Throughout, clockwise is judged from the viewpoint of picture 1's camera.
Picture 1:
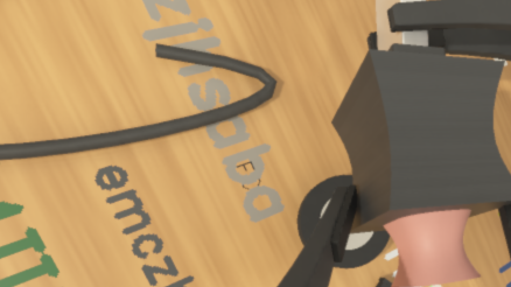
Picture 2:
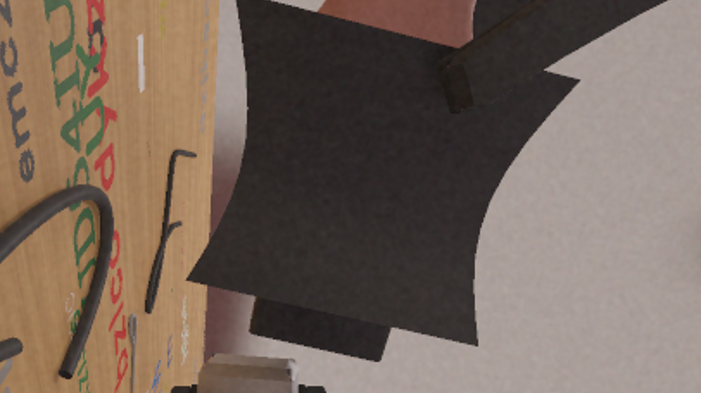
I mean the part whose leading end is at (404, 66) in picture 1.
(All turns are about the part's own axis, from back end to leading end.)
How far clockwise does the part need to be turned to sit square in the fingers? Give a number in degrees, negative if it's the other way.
-25

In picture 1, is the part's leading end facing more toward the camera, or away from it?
away
